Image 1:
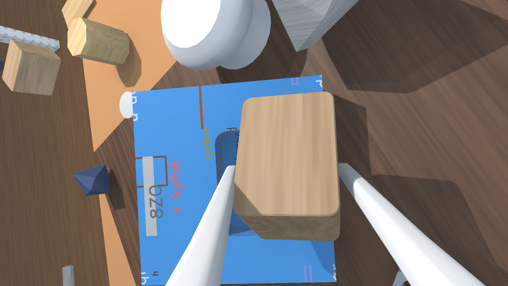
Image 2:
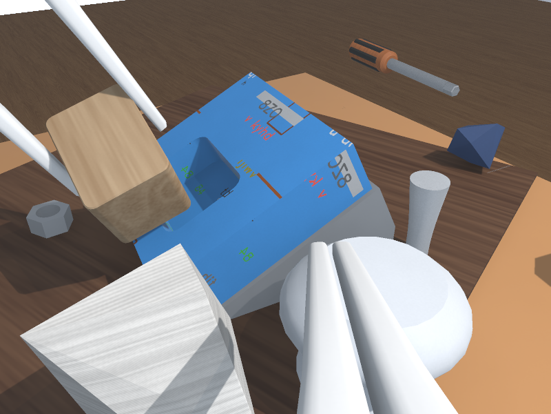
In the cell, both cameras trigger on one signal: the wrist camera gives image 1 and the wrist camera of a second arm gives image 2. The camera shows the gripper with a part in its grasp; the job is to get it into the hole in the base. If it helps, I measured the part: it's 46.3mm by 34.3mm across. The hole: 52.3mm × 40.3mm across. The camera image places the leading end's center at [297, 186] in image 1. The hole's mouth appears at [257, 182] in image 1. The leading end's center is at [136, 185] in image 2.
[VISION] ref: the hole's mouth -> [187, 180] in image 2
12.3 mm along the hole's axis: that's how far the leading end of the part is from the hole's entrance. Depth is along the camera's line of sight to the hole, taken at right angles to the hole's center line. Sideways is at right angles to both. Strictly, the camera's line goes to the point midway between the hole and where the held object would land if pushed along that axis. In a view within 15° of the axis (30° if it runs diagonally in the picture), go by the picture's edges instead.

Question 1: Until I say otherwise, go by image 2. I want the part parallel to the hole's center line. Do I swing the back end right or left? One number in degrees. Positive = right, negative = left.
-4
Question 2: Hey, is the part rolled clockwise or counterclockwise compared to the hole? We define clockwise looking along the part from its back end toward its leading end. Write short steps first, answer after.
Across its leading end, its midline runs from [103, 204] to [169, 167]
Matched to the hole, that would run from [104, 205] to [168, 165]
So it's rolled about 3° clockwise
Final answer: Clockwise
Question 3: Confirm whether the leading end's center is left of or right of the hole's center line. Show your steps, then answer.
Leading end at [136, 185], hole at [187, 180]
Gap along the axis ≈ 12.3 mm
Pushed straight in, it lands at [152, 203]
Its miss has a component of 41.4 px left
Scale that way ≈ 2.18 px/mm
Offset = 41.4 / 2.18 = 19.0 mm
Final answer: Left
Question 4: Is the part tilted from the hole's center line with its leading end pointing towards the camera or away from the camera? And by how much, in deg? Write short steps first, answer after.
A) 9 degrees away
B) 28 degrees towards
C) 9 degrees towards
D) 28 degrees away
If it were straight, the part would be seen about 60° from end-on
It's seen about 32° from end-on
Its back end leans 60 - 32 = 28° towards the camera, so its leading end points away from the camera
Final answer: D
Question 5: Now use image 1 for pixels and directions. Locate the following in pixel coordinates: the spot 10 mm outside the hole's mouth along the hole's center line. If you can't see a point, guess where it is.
[255, 184]
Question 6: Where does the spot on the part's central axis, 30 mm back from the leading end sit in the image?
[288, 157]
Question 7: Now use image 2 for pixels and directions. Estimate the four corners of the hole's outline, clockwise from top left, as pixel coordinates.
[138, 180], [203, 133], [244, 179], [168, 236]
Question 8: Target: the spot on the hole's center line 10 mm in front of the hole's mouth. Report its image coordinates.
[175, 165]
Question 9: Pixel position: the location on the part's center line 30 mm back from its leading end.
[112, 152]
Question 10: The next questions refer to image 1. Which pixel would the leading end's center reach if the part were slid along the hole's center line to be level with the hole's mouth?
[296, 183]
